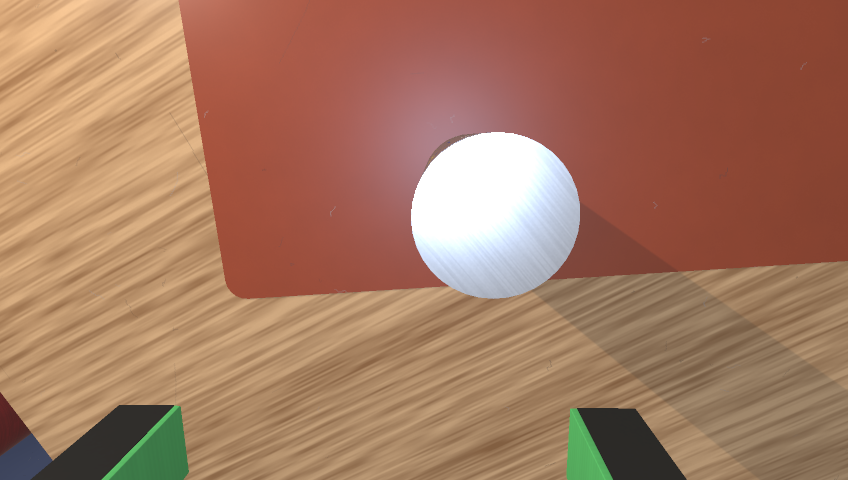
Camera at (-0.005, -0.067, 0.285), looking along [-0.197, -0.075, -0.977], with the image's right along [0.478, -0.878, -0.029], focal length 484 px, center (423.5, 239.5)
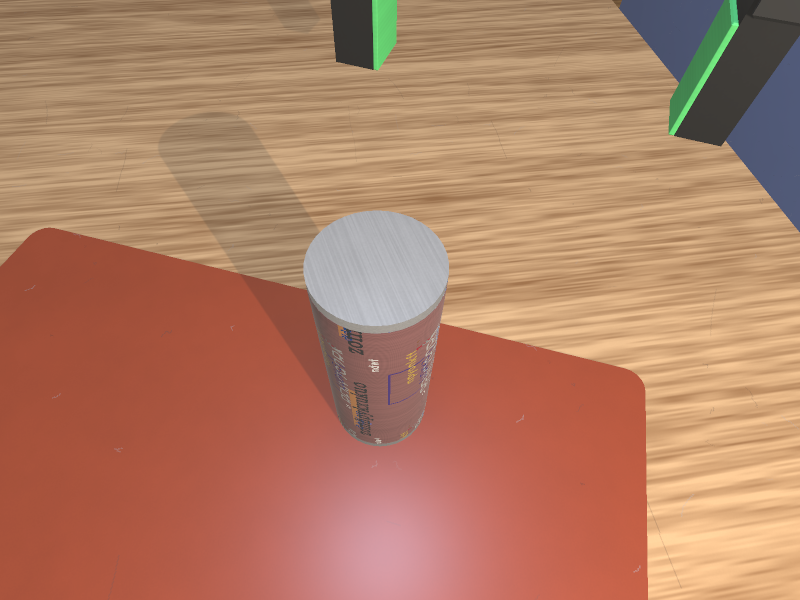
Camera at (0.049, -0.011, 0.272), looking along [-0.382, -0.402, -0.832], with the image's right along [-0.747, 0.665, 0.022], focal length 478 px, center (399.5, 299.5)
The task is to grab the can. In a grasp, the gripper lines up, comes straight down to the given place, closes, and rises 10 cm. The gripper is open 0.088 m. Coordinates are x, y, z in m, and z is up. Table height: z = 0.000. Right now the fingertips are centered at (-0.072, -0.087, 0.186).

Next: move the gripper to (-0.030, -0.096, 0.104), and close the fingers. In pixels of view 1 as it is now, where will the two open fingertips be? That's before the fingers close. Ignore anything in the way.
(359, 235) and (591, 234)

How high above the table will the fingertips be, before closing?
0.104 m

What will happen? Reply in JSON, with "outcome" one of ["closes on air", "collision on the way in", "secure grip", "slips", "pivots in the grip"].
{"outcome": "secure grip"}
